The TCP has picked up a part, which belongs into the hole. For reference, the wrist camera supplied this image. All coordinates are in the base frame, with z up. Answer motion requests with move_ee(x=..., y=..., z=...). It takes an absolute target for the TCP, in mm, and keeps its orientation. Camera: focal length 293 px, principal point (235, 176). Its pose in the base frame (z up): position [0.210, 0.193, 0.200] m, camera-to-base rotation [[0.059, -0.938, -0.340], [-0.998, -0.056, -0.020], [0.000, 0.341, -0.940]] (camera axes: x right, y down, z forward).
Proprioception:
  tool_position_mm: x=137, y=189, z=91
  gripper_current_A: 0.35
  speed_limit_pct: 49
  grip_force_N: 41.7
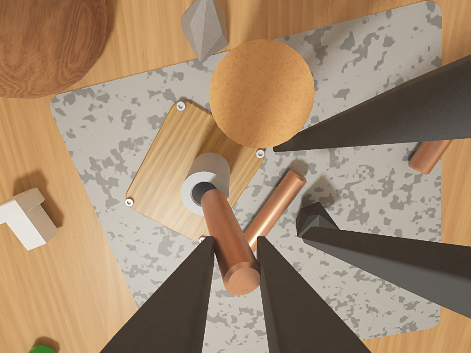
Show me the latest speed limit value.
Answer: 49%
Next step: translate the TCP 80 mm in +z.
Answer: move_ee(x=137, y=189, z=171)
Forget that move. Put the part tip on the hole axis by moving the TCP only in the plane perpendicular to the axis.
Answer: move_ee(x=139, y=194, z=91)
